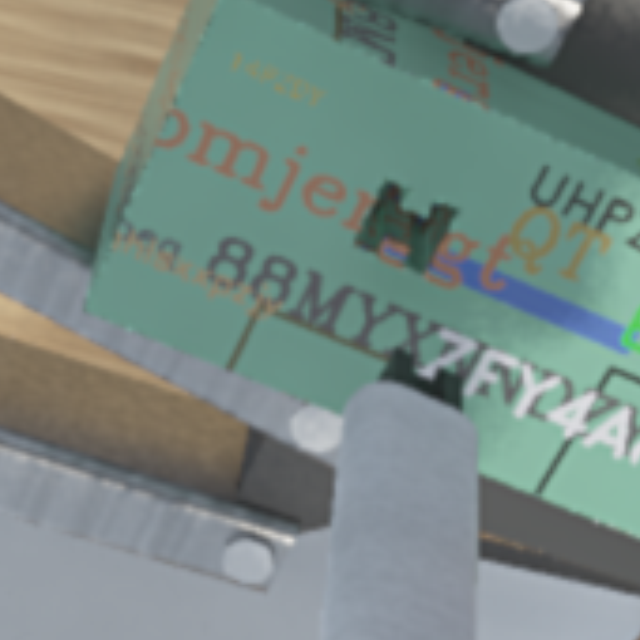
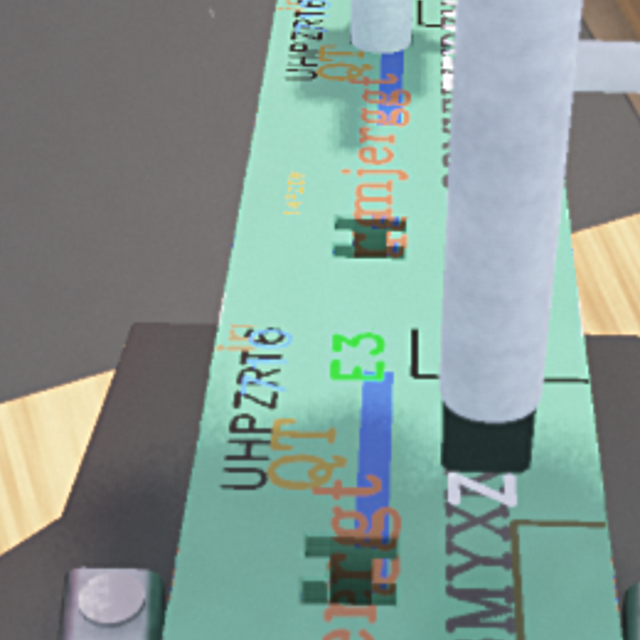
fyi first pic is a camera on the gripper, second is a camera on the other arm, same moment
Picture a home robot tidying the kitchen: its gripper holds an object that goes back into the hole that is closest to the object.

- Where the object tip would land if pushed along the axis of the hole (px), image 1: (413, 341)
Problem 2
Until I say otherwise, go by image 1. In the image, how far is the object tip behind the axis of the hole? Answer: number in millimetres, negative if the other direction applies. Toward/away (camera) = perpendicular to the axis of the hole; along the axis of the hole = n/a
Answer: 9.6
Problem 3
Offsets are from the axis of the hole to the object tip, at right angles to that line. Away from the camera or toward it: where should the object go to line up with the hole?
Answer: Toward it
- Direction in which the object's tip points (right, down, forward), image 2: [-0.03, 0.78, 0.63]
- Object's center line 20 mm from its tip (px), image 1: (405, 525)
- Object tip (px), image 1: (413, 383)
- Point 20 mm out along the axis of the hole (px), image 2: (351, 322)
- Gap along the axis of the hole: 6.5 mm
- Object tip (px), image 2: (484, 448)
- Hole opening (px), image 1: (405, 229)
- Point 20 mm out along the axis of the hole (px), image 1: (405, 360)
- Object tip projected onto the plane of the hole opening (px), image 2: (479, 520)
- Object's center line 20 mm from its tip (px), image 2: (503, 192)
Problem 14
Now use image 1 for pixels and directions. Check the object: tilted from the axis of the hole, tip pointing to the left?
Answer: No
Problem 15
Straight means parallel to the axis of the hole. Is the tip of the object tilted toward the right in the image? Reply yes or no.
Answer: yes
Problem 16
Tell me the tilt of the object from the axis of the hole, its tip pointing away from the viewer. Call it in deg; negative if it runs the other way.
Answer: 1
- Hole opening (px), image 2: (350, 567)
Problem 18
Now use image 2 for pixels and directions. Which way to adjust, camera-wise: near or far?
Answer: Near.
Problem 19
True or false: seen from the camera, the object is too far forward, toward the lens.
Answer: False
